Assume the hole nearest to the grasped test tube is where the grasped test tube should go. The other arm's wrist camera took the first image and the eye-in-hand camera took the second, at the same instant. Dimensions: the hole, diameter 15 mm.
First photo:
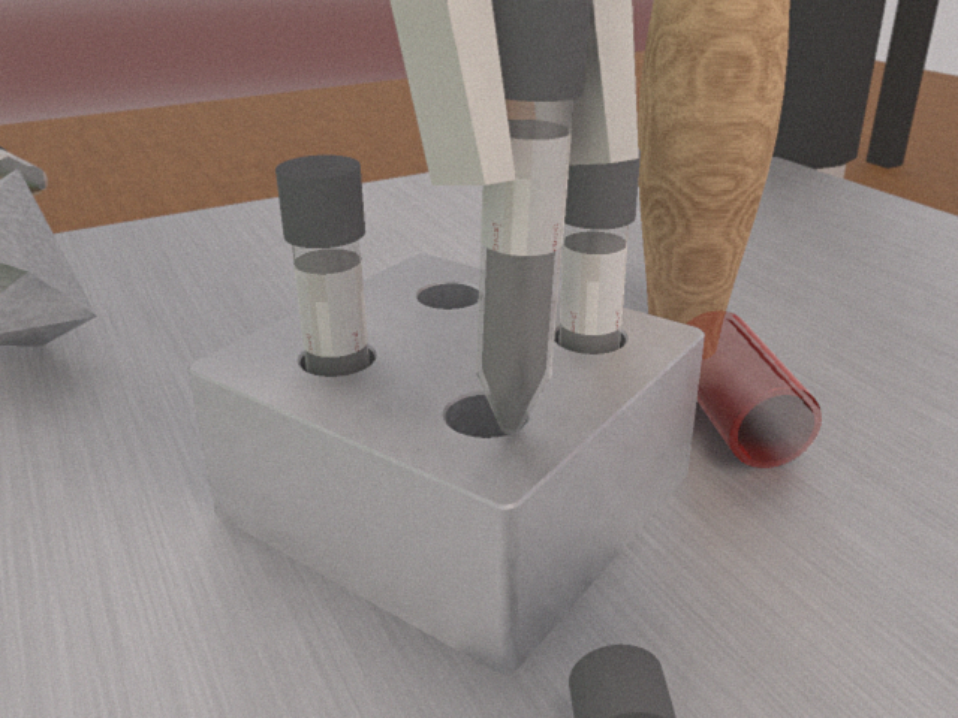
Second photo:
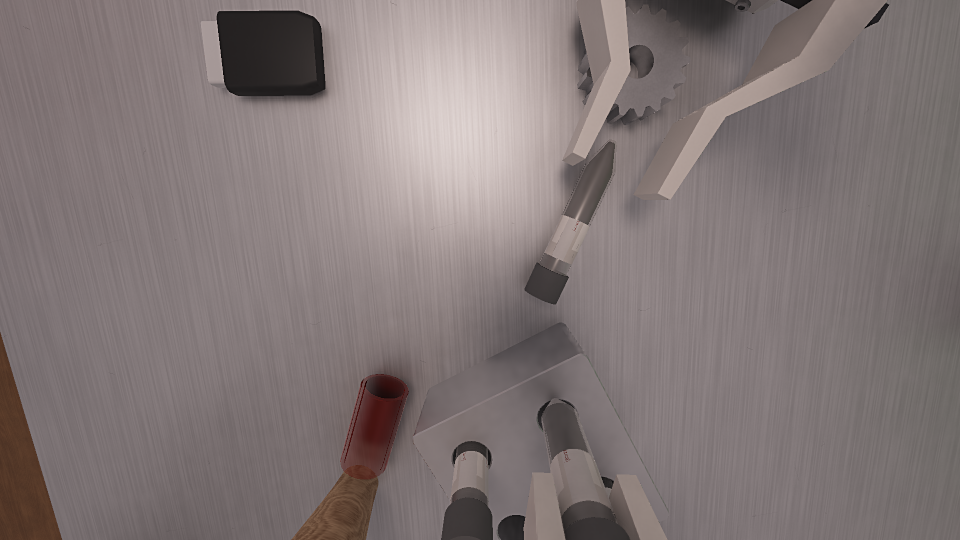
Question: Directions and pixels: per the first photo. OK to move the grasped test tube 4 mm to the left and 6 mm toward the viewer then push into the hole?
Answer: No. That move goes the wrong way. Tilt the grasped test tube's tail end 2.6° to the left, pivoting on its tip. Move the grasped test tube 4 mm to the left and 6 mm away from the viewer. Then guide it straight in.
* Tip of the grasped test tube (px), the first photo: (510, 429)
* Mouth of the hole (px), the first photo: (486, 413)
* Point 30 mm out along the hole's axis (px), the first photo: (485, 258)
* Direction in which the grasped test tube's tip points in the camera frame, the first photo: [-0.03, 0.88, 0.46]
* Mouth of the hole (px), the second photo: (557, 418)
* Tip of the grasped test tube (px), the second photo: (555, 401)
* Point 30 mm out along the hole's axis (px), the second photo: (578, 478)
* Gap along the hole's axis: 0 mm
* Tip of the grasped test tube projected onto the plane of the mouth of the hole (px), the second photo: (555, 401)
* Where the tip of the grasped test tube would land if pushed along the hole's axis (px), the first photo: (510, 430)
